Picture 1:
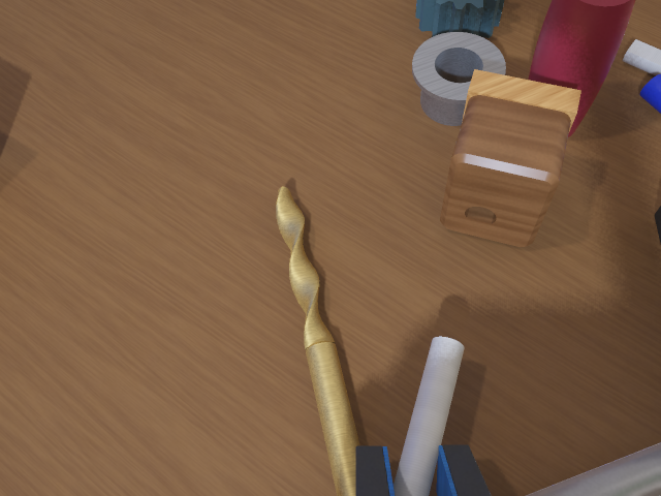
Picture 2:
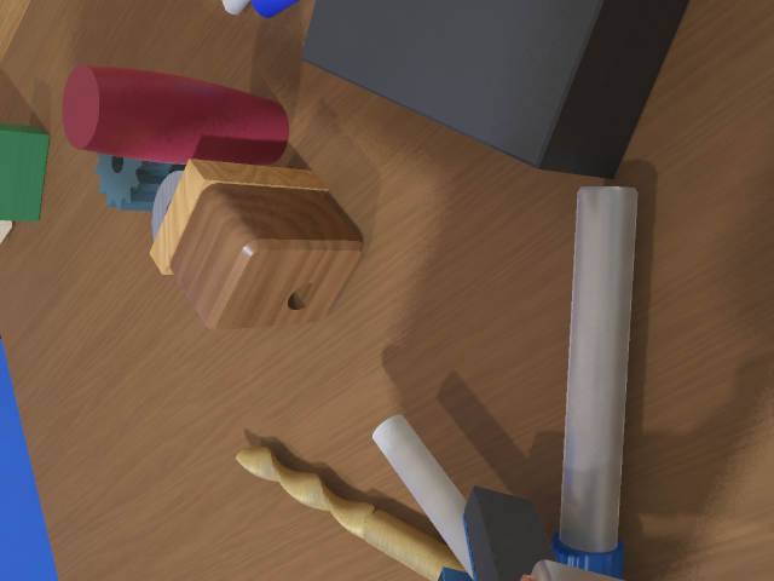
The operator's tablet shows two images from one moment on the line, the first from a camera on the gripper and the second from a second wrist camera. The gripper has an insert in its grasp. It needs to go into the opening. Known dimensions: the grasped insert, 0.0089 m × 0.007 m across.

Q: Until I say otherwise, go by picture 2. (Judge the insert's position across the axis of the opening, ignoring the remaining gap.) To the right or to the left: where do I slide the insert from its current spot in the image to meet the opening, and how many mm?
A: To the right, 2 mm

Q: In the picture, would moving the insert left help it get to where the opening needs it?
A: No

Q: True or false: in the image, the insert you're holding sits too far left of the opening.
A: True

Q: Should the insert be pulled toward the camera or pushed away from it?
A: pushed

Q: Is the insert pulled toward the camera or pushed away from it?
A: pulled
